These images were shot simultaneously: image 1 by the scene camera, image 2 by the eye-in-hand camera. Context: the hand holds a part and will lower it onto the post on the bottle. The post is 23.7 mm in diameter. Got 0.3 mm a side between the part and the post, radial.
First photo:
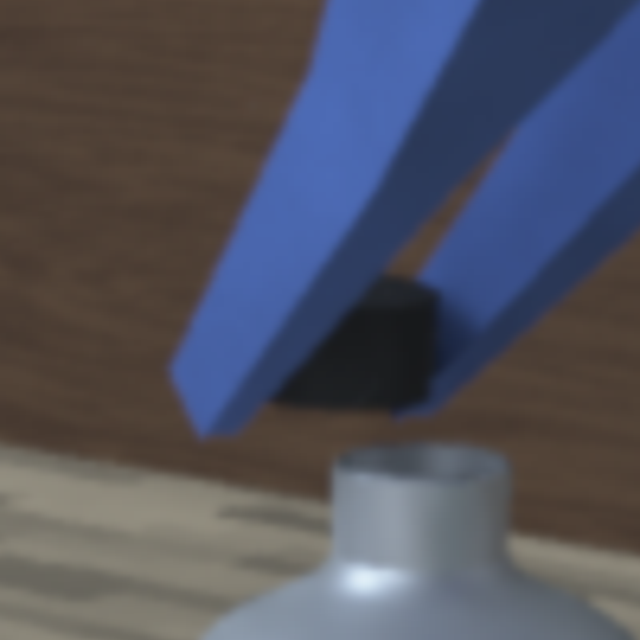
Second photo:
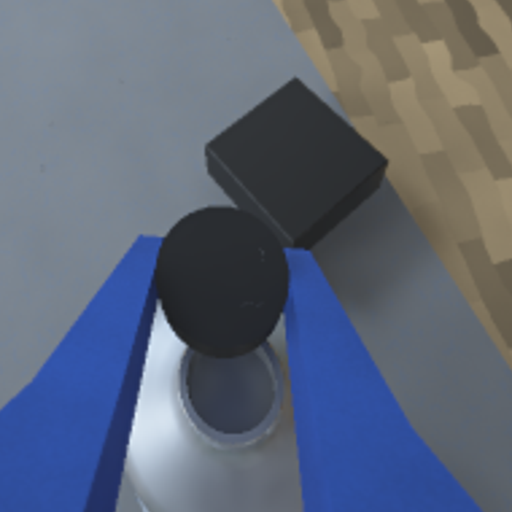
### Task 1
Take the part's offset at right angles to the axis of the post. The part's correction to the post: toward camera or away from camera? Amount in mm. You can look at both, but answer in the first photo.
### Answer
Toward camera, 11.6 mm.
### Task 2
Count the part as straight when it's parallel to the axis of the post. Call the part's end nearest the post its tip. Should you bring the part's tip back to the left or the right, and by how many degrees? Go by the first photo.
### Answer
The right, 4°
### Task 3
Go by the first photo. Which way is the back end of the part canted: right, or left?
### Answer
It's canted right.
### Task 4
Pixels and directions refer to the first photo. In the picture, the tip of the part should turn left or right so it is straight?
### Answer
right
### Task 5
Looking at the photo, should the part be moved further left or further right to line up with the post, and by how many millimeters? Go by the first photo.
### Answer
Further right, 12.7 mm
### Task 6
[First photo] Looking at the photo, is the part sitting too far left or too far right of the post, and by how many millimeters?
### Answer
Too far left, 12.7 mm
